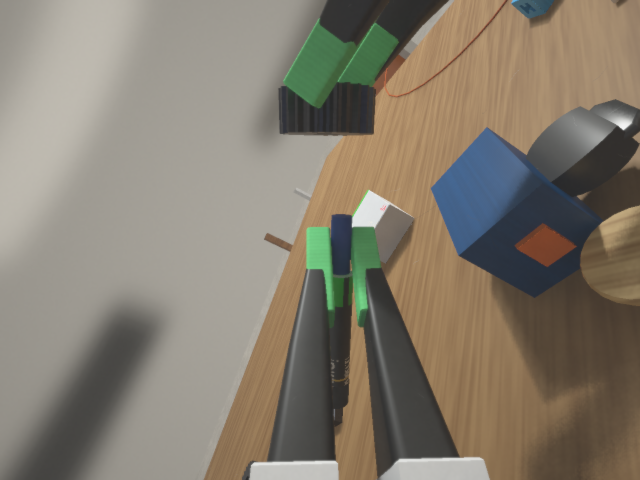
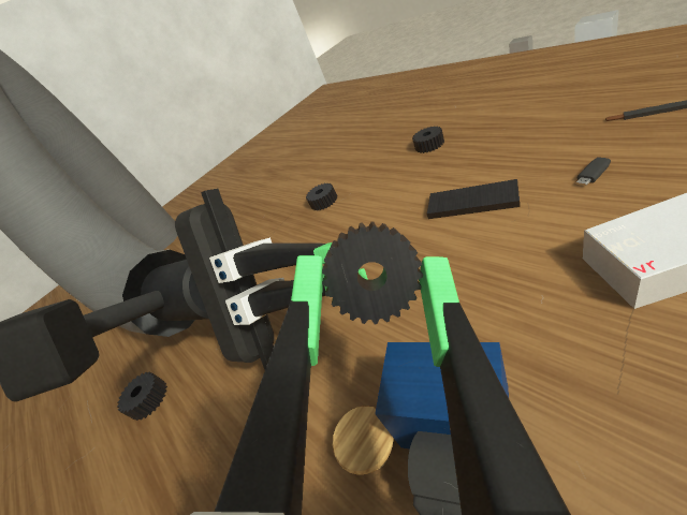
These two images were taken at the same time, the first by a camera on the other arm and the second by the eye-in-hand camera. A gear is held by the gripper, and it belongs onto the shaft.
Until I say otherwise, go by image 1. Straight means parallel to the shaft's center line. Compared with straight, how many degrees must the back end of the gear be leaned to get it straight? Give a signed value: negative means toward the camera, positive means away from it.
+2°

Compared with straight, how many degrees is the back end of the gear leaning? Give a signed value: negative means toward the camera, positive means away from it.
-2°

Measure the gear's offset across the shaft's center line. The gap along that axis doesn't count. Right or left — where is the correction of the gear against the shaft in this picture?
Right

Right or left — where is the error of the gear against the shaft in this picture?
Left

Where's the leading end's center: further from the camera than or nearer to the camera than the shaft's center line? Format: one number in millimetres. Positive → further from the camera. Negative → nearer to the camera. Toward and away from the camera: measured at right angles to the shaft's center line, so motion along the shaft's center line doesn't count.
11
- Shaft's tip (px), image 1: [341, 215]
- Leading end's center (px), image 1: [326, 134]
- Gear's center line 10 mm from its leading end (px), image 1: [326, 106]
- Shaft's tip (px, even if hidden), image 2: [347, 271]
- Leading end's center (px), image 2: [370, 266]
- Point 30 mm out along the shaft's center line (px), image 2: [347, 288]
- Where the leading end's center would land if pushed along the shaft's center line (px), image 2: [366, 253]
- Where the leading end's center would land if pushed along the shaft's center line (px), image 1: [324, 210]
